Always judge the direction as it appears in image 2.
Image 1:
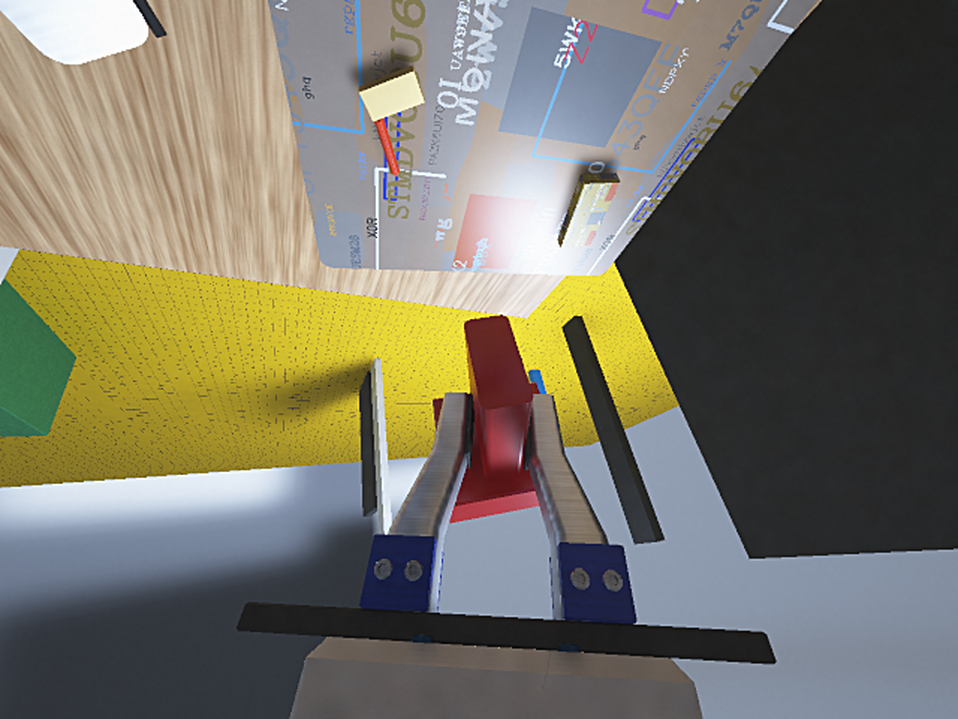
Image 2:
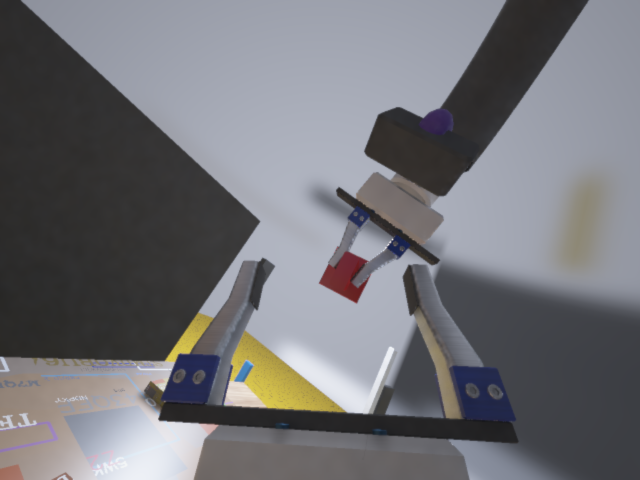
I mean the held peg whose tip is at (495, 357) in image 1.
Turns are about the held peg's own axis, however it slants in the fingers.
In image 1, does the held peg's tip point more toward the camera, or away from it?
Toward

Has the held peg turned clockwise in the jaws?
No
